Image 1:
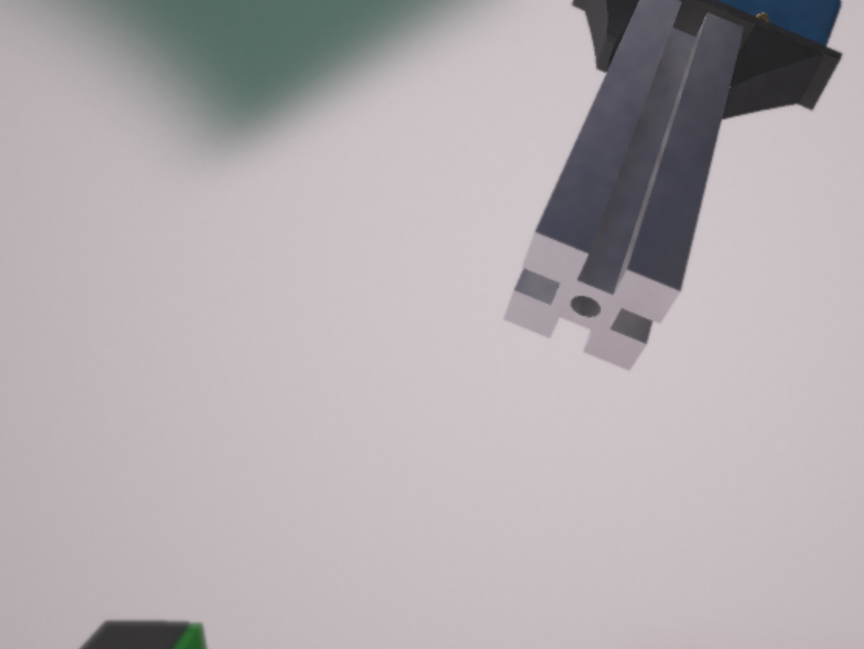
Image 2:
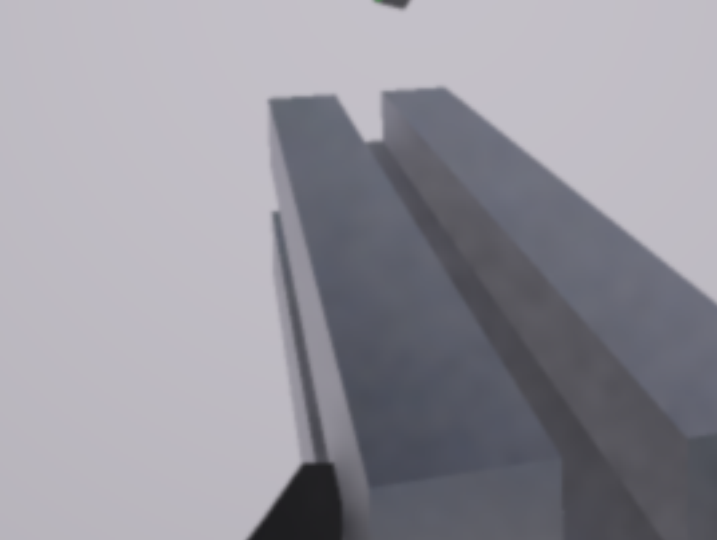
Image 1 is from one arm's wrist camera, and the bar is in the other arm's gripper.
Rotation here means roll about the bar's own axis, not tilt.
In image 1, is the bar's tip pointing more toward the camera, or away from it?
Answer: toward
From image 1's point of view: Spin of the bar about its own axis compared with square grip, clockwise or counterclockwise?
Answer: clockwise
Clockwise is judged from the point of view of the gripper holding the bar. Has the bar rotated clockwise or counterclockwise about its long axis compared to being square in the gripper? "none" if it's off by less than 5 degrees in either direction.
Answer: none
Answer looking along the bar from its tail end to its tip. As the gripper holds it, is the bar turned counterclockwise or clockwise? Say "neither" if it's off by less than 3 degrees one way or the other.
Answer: counterclockwise
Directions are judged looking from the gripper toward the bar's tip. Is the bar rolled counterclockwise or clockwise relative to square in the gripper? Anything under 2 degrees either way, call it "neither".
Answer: counterclockwise
